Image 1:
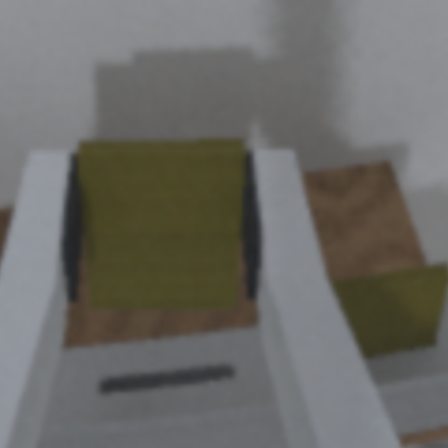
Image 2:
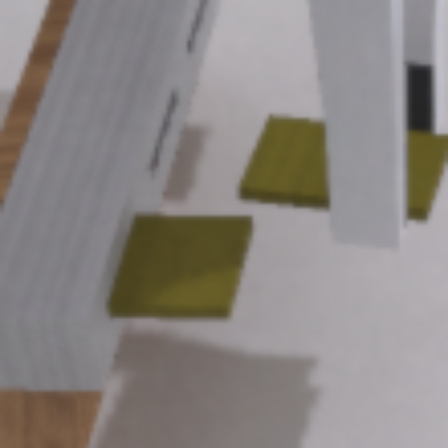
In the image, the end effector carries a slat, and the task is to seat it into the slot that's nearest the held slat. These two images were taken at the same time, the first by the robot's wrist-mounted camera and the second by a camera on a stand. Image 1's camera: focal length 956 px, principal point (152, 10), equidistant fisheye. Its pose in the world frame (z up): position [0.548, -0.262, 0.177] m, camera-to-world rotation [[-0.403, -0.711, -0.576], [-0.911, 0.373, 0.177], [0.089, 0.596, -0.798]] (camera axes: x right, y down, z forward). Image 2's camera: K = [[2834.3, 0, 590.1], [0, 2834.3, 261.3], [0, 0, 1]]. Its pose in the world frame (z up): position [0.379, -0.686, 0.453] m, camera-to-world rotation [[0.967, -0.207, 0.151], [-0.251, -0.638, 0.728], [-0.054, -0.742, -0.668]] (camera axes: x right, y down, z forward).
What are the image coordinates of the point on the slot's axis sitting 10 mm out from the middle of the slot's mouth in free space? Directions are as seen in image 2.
(209, 133)
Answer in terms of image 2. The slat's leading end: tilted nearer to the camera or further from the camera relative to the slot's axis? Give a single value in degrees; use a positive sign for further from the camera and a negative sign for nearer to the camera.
+0.4
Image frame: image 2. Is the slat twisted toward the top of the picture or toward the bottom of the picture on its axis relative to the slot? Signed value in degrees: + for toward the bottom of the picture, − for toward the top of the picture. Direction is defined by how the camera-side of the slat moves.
-5.3
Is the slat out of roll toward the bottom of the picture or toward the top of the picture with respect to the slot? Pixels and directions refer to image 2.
up
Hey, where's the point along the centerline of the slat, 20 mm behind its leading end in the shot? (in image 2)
(345, 167)
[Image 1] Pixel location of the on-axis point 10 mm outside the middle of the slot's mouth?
(163, 352)
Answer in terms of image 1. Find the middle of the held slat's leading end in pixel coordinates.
(163, 304)
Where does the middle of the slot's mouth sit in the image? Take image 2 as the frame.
(163, 133)
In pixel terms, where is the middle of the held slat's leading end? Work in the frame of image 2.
(253, 156)
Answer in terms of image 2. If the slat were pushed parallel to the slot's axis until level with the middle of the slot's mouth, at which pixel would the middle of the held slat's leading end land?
(166, 155)
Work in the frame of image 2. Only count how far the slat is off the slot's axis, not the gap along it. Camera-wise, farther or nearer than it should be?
Farther
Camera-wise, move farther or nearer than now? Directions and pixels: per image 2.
Nearer
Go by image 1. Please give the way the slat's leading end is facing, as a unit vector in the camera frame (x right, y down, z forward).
[0.01, 0.84, 0.54]
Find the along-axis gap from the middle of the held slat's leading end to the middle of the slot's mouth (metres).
0.0190
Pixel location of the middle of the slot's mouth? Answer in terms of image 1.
(166, 378)
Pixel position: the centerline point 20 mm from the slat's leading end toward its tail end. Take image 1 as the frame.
(162, 232)
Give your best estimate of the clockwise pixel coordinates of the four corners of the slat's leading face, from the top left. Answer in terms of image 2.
(268, 114), (269, 127), (238, 200), (237, 187)
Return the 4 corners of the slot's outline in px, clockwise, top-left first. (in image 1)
(98, 377), (233, 362), (236, 377), (99, 393)
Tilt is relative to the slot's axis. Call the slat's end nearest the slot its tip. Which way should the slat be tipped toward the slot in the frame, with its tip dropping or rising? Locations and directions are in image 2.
dropping
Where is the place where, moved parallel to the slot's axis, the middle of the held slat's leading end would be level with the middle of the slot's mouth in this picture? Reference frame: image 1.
(169, 355)
